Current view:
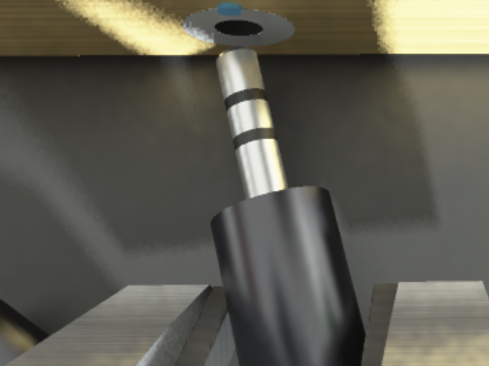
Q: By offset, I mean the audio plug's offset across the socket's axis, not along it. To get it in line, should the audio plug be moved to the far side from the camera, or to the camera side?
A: To the camera side, 1.5 mm.
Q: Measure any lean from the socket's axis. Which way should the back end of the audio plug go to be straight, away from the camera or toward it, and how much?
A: Away from the camera, 5 degrees.
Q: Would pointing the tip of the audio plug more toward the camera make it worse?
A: No
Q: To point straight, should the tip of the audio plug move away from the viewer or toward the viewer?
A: toward
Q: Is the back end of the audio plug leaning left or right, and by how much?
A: Right, 15°
